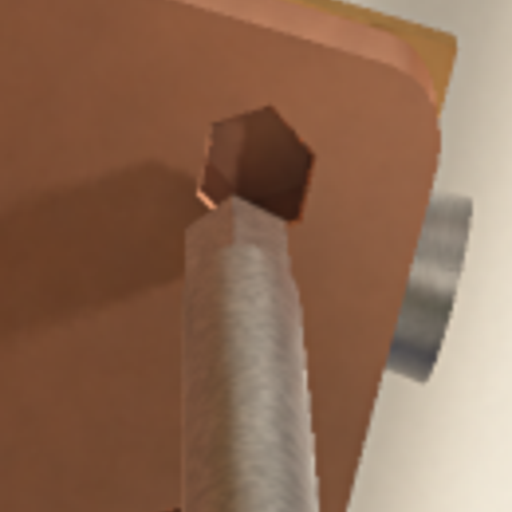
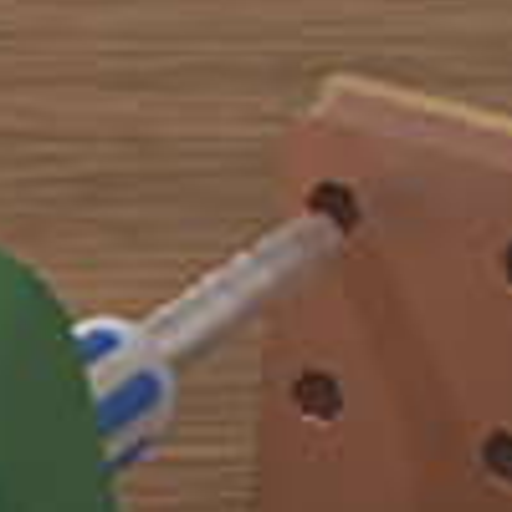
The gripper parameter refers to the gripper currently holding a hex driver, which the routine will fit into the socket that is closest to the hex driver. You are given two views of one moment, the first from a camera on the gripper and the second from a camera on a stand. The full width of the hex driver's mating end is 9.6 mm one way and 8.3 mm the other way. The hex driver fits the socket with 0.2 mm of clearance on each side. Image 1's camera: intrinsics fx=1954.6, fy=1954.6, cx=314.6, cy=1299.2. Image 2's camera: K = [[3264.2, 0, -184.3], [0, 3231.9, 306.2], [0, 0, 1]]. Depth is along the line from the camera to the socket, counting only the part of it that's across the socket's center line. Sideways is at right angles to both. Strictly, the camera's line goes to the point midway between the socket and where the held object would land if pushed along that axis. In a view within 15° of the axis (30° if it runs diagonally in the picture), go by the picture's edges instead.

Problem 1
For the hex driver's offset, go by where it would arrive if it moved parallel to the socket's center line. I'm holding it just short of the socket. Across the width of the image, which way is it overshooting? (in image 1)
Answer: To the left.

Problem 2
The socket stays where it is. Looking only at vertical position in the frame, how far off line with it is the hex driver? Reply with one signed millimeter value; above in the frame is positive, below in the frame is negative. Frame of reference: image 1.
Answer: -3.3 mm

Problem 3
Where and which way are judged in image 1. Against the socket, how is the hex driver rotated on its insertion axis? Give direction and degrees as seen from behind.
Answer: Anticlockwise 17.8°

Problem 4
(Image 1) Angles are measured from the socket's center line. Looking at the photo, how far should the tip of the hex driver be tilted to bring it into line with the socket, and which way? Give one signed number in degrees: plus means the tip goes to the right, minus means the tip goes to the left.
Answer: 3.3°

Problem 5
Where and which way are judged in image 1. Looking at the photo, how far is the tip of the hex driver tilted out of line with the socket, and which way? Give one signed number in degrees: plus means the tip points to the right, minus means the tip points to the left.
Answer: -3.3°

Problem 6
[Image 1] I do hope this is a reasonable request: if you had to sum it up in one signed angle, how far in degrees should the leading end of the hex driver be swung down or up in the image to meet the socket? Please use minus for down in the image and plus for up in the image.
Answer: -7.9°

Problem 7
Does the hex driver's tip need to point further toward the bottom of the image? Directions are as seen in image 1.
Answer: Yes
